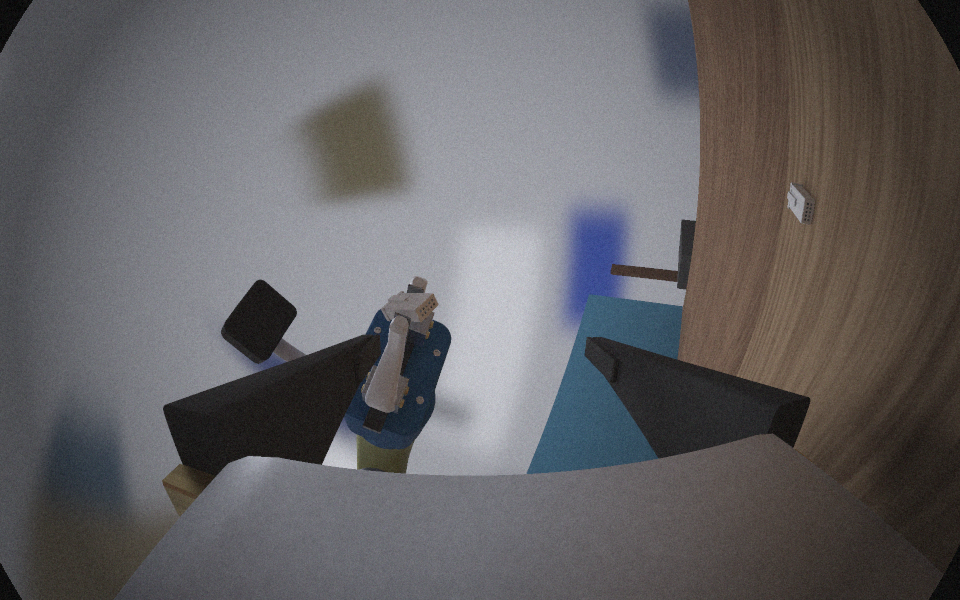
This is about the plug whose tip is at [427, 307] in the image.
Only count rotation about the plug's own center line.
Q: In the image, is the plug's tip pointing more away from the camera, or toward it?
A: toward

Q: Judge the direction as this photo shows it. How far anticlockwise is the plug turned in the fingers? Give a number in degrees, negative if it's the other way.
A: -16

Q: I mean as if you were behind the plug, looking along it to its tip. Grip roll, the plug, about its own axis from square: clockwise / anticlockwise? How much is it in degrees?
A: 16 deg anticlockwise

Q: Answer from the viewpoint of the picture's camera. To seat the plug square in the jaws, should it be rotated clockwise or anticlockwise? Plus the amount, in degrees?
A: 16 deg anticlockwise
